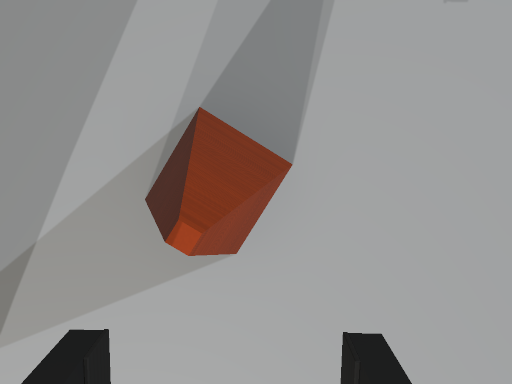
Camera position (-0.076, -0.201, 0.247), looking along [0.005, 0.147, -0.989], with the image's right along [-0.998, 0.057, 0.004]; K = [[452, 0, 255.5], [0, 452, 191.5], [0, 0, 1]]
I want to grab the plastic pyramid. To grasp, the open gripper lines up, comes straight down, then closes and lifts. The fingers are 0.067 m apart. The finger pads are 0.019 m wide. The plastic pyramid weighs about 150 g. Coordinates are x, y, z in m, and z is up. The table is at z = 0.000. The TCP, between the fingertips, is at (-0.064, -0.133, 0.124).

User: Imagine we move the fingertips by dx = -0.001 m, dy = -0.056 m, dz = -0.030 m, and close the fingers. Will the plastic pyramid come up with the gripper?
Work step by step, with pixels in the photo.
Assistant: Open fingertips: (123, 158) and (321, 161)
Their height above the table: 0.094 m
Way in: clear.
The fingers overlap it by 0.012 m from their tips.
They only catch its edge, so the first finger pushes it aside.
Answer: No
